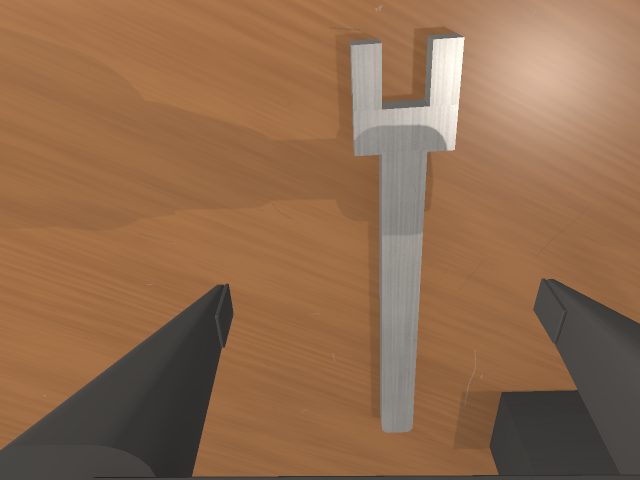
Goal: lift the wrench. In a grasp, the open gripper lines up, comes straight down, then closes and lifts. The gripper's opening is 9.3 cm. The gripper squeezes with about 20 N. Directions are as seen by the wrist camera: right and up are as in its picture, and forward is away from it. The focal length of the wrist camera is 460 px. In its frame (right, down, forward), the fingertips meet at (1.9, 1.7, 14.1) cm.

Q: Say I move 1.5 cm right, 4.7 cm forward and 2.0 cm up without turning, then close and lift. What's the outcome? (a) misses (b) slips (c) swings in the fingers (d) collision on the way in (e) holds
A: e
